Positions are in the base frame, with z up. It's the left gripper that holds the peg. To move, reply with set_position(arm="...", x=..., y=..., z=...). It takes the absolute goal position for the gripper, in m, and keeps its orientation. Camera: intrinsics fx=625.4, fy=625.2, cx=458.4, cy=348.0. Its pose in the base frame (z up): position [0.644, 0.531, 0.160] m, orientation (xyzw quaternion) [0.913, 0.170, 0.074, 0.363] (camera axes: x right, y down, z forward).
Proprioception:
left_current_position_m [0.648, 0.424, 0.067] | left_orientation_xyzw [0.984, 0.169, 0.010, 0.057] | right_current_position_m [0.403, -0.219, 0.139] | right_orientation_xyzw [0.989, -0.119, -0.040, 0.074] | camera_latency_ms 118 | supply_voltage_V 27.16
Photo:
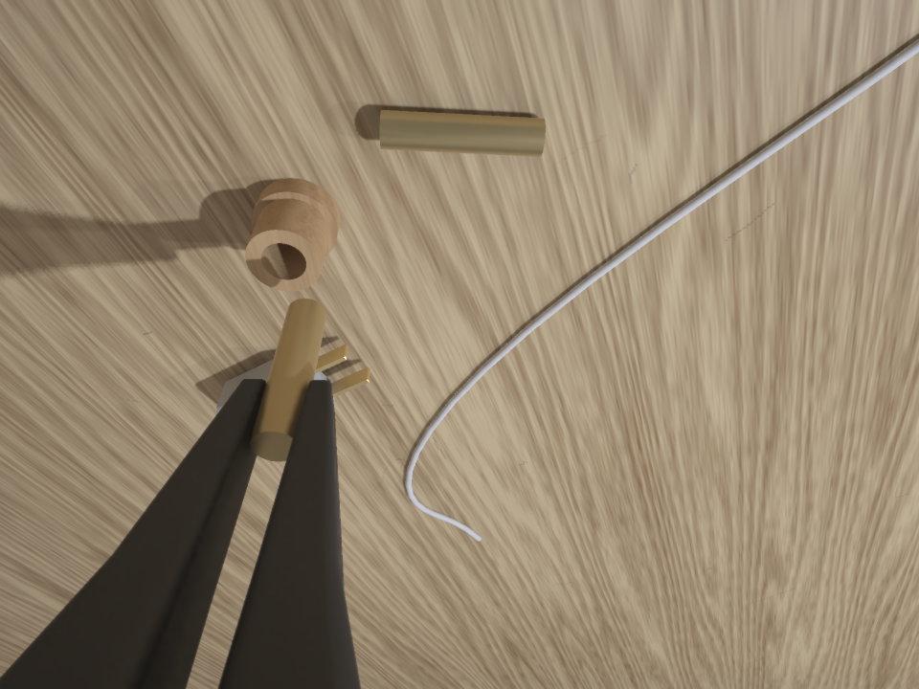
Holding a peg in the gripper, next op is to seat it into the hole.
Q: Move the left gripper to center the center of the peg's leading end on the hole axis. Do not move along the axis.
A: set_position(arm="left", x=0.639, y=0.423, z=0.067)
